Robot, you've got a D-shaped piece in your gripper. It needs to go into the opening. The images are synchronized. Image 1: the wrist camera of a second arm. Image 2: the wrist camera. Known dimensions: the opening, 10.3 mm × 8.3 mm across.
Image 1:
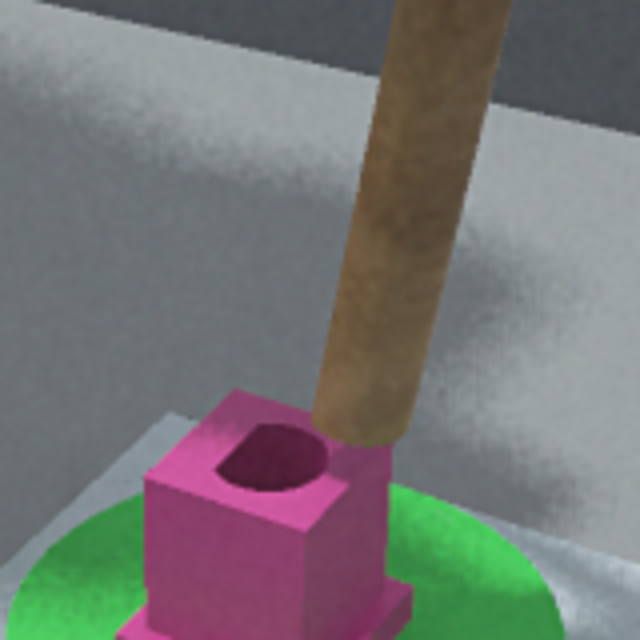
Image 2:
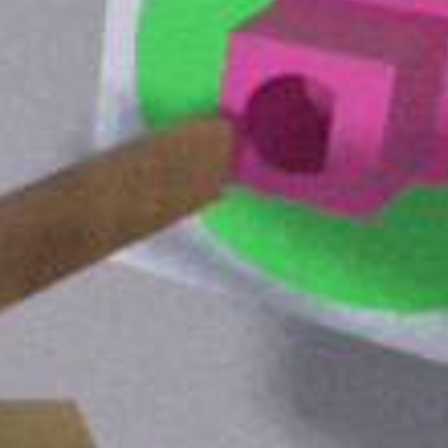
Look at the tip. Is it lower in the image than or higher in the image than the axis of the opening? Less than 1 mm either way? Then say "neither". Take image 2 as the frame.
lower
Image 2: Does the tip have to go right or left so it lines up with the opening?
right
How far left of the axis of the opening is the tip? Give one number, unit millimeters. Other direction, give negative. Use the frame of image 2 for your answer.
6.3
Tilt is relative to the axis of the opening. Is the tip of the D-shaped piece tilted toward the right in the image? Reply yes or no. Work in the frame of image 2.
yes
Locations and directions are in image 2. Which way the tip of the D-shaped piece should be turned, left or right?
It should be turned to the left.
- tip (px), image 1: [357, 413]
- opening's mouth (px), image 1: [269, 457]
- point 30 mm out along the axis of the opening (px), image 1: [276, 133]
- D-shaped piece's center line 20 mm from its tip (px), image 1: [402, 211]
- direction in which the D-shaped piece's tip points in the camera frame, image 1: [-0.09, 0.68, 0.73]
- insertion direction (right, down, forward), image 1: [0.03, 0.74, 0.67]
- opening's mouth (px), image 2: [296, 124]
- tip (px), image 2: [205, 155]
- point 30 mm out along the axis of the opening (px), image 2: [154, 236]
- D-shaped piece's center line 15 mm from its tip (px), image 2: [111, 200]
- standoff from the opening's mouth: 4.6 mm
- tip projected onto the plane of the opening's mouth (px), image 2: [225, 140]
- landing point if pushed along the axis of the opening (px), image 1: [355, 459]
